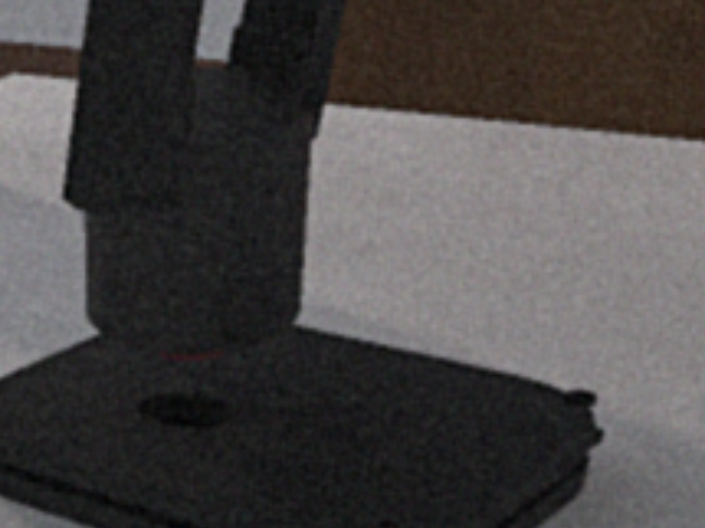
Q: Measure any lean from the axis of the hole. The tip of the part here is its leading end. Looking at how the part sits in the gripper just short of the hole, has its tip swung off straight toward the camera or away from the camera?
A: Its tip has swung 7.6° away from the camera.

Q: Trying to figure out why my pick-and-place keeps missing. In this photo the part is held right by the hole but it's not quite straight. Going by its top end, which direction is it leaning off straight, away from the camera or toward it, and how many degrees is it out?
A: Toward the camera, 7.6°

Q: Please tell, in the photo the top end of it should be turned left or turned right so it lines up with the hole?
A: right
